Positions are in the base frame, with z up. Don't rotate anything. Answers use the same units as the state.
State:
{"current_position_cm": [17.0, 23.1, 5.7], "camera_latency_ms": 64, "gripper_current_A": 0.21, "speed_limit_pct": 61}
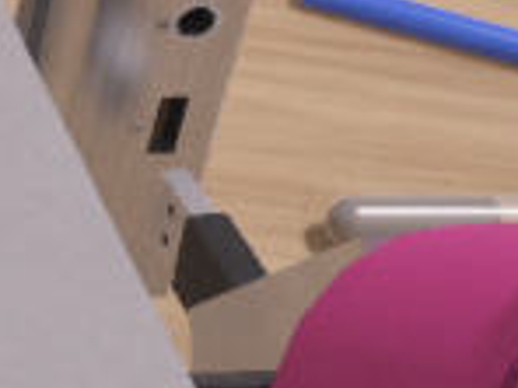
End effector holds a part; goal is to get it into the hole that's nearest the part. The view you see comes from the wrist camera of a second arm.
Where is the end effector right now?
[17.0, 23.1, 5.7]

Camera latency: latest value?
64 ms
